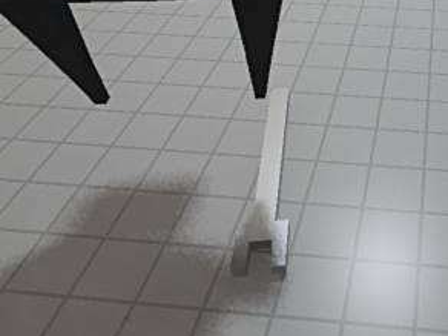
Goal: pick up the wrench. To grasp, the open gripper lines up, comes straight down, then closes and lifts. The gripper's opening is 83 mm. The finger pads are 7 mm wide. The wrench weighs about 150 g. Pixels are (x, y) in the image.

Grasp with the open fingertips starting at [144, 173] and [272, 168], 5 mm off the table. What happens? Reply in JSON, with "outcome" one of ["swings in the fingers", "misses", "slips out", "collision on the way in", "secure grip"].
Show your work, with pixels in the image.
Way in: a finger hits the wrench at [274, 162].
Answer: {"outcome": "collision on the way in"}
